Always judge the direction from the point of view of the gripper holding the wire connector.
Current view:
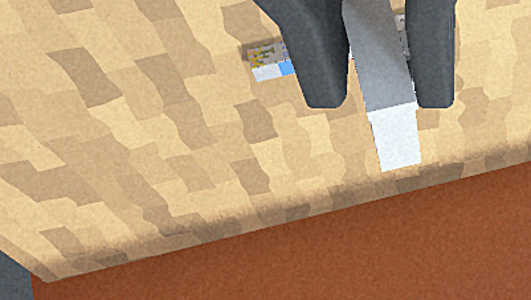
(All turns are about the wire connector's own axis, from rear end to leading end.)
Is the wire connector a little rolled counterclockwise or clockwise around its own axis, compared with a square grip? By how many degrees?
Counterclockwise, 15 degrees
